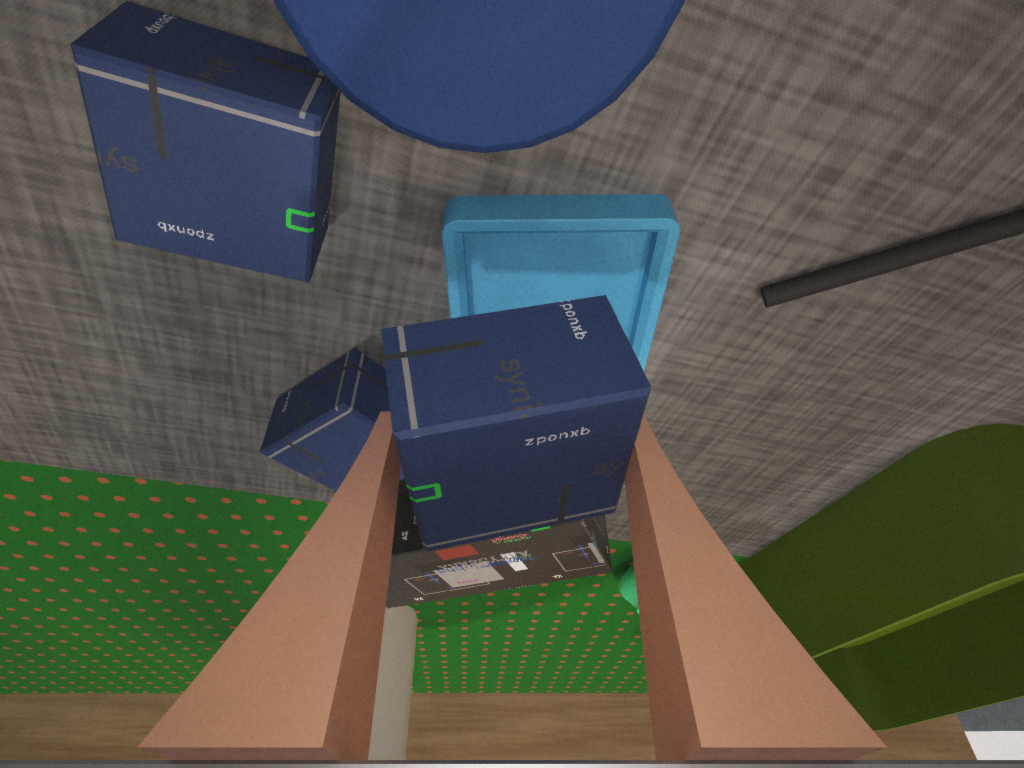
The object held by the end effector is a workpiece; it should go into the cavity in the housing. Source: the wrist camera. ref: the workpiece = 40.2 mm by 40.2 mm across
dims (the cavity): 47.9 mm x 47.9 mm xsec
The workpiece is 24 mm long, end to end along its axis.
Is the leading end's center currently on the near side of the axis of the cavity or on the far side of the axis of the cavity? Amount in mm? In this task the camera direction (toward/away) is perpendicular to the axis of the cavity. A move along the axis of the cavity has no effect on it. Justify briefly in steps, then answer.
Leading end at (497, 381), cavity at (555, 311)
Gap along the axis ≈ 41.0 mm
Pushed straight in, it lands at (497, 258)
Its miss has a component of 56.9 px to the near side
Scale that way ≈ 2.99 px/mm
Offset = 56.9 / 2.99 = 19.0 mm
Answer: near side, 19.0 mm

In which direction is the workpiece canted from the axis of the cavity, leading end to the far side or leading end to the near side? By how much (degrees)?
near side, 1°

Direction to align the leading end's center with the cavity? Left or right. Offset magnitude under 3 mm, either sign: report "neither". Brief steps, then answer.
Leading end at (497, 381), cavity at (555, 311)
Gap along the axis ≈ 41.0 mm
Pushed straight in, it lands at (497, 258)
Its miss has a component of 54.8 px left
Scale that way ≈ 3.83 px/mm
Offset = 54.8 / 3.83 = 14.3 mm
Answer: right

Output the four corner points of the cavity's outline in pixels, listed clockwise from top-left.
(461, 238), (659, 236), (629, 369), (472, 371)

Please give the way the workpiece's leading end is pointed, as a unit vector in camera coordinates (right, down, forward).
[-0.22, -0.75, 0.63]

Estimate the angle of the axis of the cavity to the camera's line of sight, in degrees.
42°

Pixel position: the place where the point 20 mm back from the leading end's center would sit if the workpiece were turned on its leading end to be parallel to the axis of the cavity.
(497, 465)

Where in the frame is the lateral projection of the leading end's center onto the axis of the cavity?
(567, 433)
